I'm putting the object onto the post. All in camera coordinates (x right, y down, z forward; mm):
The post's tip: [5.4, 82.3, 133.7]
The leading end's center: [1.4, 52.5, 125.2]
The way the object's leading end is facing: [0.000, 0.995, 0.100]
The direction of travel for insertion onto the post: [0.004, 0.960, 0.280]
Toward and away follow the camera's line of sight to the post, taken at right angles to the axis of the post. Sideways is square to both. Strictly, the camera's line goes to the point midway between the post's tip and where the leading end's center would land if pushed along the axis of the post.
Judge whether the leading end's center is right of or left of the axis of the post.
left
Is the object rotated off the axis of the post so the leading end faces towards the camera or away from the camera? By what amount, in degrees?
11° towards
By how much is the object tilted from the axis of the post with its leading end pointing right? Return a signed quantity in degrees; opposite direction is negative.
0
